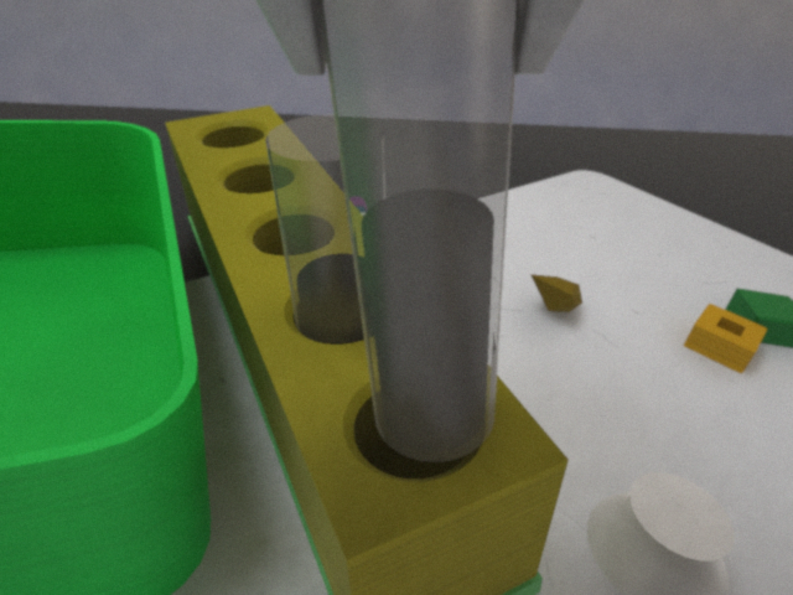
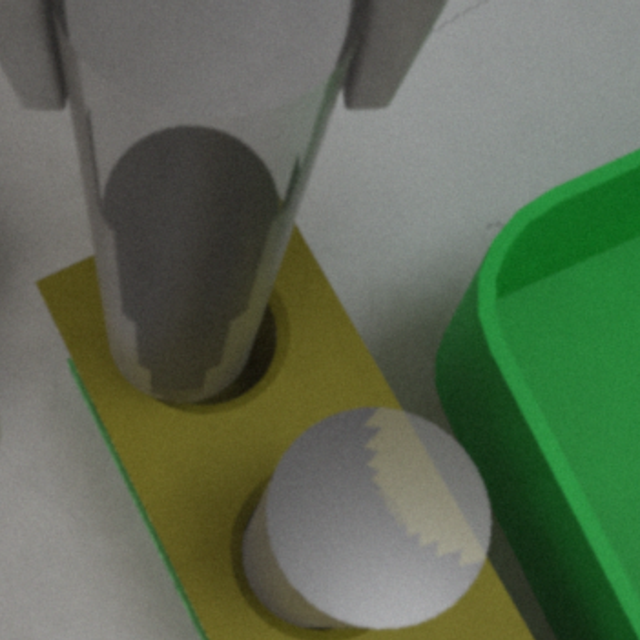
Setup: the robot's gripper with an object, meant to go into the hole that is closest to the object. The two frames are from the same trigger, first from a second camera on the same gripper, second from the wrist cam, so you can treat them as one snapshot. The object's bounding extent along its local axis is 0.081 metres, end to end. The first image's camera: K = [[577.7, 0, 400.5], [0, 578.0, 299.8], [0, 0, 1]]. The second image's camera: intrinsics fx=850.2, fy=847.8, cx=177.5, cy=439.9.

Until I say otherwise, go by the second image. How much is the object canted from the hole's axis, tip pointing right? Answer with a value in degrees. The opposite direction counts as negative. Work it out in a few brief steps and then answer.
Tip at [180, 335]
50 mm back along its center line: [193, 183]
If it were straight, that would be at [169, 182]
The difference has a component of 23.1 px right
At about 9.16 px/mm, that's 23.1 / 9.16 = 2.5 mm
Its back end leans asin(2.5 / 50) = 3° that way, so its tip points left
So: -3
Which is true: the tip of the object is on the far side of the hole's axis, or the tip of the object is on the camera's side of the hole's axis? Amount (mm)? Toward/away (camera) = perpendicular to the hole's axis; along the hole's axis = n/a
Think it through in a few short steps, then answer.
The second image: tip at [180, 335], hole at [204, 331]
The first image: tip at [434, 415], hole at [414, 420]
Let g be the gap along the axis, d the offset away from the second image's camera, and s the offset to the right in the second image
s ≈ -4.1 mm
In the second image it looks -0.6 mm out along the axis: 0.33 g + 0.94 d + 0.04 s = -0.6
In the first image it looks 1.1 mm out along the axis: 0.64 g - 0.77 d - 0.02 s = 1.1
Solving: g = 0.7 mm, d = -0.7 mm
So: 0.7 mm to the camera's side
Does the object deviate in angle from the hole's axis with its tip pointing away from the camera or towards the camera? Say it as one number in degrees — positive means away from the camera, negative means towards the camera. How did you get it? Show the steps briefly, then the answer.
If it were straight, the object would be seen about 19° from end-on
It's seen about 19° from end-on
Its back end leans 19 - 19 = 0°
So: 0
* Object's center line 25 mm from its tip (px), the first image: [430, 320]
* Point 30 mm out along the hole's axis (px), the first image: [414, 304]
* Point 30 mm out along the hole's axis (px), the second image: [206, 255]
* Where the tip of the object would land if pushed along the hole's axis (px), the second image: [180, 336]
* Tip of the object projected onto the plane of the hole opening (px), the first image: [434, 417]
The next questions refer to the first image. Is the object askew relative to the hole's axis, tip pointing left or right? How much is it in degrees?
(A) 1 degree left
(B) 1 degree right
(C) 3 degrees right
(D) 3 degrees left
C
